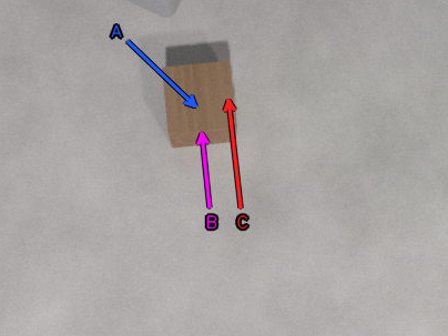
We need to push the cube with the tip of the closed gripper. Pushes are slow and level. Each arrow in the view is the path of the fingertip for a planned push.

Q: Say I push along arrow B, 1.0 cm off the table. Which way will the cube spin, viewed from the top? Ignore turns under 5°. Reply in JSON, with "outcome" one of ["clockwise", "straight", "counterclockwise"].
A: {"outcome": "straight"}
